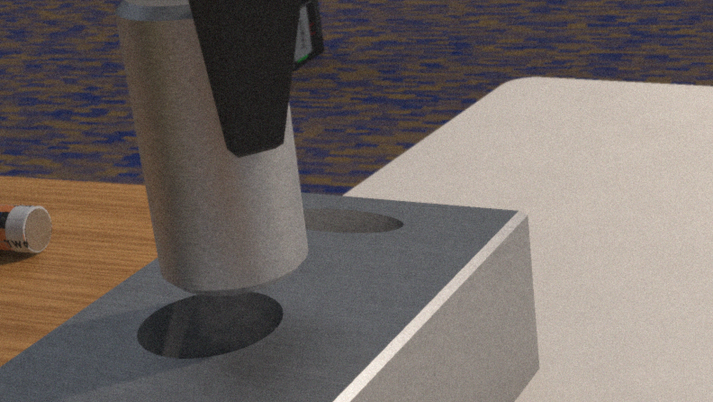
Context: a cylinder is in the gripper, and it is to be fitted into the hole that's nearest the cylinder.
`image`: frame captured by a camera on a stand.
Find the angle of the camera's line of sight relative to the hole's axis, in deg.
65
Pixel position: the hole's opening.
(210,322)
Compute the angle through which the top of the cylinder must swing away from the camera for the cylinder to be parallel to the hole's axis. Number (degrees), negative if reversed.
0
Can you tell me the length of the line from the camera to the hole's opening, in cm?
26.0 cm
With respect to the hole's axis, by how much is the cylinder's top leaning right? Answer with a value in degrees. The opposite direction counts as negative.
+1
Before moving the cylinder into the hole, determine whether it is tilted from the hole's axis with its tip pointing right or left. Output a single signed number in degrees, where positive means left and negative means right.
+1
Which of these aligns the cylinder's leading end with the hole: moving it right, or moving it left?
Left
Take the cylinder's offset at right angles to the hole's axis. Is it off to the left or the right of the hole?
right
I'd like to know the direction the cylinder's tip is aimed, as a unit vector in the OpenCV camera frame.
[0.10, 0.92, 0.37]
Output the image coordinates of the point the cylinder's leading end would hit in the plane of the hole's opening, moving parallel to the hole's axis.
(244,316)
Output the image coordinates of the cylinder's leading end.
(235,268)
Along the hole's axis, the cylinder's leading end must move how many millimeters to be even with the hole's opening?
10 mm
